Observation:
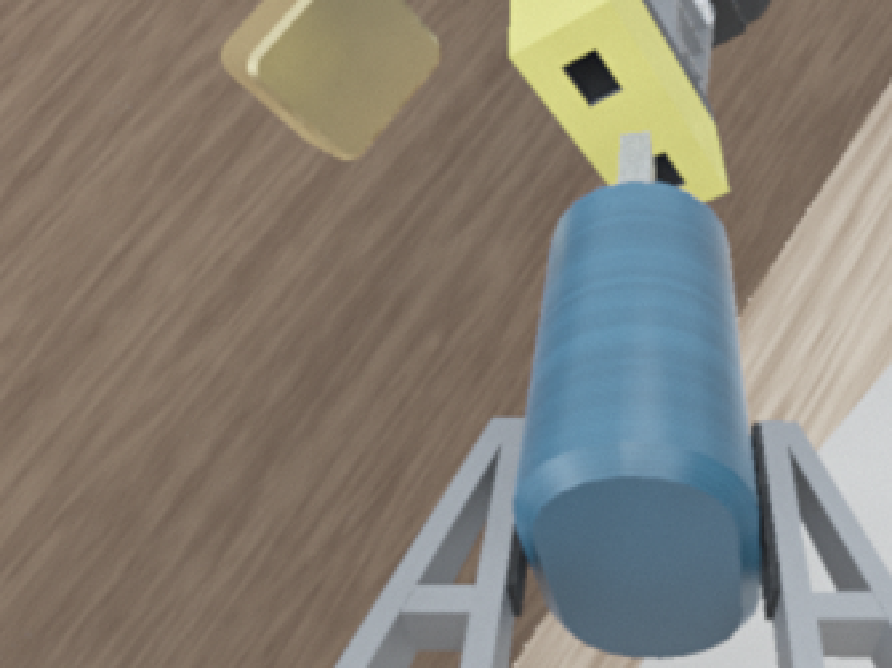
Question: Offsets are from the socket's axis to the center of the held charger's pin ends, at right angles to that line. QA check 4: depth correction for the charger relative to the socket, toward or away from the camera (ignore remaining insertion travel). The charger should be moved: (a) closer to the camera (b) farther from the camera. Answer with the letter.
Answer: a

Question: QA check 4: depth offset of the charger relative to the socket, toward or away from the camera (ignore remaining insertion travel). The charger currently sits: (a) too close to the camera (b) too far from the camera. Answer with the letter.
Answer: b

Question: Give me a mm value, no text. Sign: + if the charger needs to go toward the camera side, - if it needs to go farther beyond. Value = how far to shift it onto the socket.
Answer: 2

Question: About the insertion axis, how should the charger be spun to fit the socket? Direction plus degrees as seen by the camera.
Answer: CCW 22°

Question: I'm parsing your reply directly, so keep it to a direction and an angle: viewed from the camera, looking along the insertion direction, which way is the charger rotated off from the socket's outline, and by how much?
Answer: clockwise 22°

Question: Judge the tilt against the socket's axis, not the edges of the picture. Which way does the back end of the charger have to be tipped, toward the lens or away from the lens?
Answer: Away from the lens

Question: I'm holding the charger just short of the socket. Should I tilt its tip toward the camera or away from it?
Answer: Toward the camera.

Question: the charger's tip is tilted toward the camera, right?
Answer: no

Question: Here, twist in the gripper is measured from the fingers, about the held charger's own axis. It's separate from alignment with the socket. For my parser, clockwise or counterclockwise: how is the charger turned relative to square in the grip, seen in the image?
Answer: counterclockwise

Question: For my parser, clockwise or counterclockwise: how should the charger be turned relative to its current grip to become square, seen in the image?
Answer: clockwise

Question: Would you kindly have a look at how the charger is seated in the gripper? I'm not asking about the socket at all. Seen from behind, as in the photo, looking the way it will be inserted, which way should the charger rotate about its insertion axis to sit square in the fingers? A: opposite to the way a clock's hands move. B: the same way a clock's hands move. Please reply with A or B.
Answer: B

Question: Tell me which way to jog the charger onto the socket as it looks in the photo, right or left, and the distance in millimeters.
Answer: Left, 1 millimeter

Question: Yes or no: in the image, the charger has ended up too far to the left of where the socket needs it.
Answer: No

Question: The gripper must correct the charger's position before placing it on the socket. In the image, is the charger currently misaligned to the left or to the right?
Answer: To the right

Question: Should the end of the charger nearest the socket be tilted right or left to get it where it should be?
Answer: left
